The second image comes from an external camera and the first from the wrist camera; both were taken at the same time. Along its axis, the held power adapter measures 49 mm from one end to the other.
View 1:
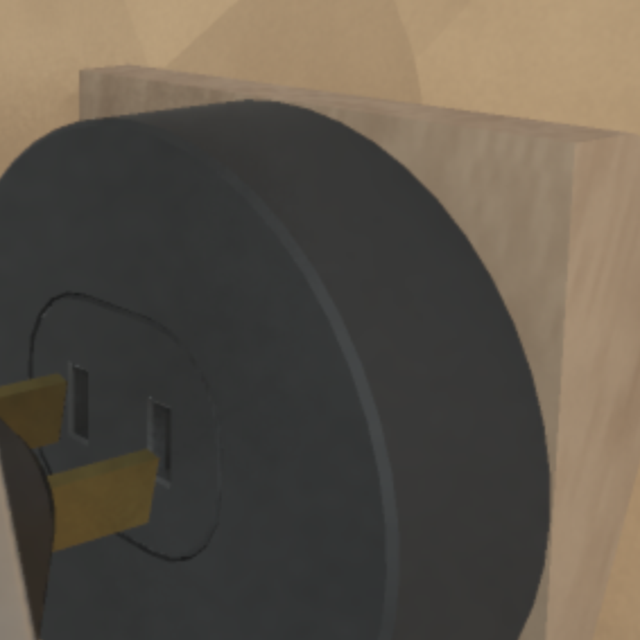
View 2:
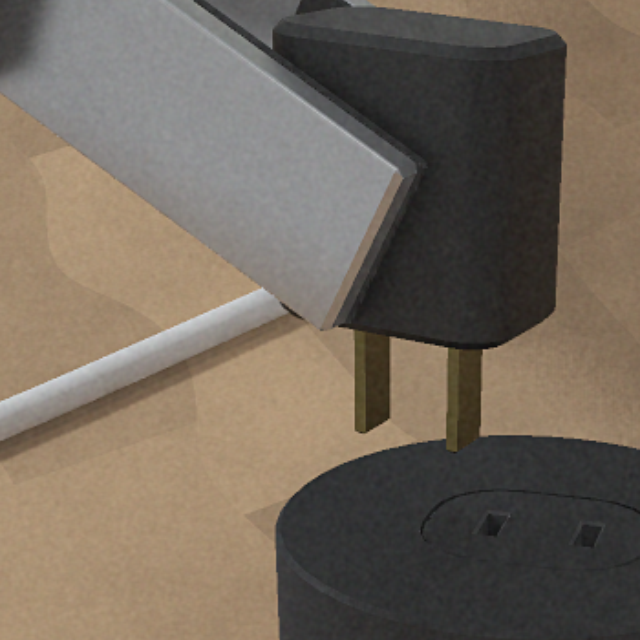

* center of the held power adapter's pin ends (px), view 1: [104, 444]
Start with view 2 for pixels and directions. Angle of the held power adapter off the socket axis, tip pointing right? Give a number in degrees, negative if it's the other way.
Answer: -1
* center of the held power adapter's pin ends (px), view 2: [417, 436]
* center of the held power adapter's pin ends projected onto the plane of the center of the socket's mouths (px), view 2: [417, 532]
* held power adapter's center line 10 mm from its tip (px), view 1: [7, 470]
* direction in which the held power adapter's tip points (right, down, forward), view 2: [-0.07, 0.90, 0.43]
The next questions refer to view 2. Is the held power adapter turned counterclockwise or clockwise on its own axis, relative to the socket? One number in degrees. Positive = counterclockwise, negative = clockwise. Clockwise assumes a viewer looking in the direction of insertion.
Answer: -13
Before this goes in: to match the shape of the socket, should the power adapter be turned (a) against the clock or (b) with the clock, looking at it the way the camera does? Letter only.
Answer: a
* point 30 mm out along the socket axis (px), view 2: [546, 303]
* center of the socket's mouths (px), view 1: [116, 422]
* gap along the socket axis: 13 mm
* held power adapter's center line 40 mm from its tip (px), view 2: [420, 109]
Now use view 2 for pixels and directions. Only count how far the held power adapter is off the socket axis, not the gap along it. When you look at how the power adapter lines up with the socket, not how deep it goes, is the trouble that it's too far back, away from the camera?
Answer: No
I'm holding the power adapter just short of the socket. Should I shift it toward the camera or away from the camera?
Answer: I should shift it away from the camera.
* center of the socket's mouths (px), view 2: [539, 528]
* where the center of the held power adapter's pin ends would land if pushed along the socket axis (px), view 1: [220, 412]
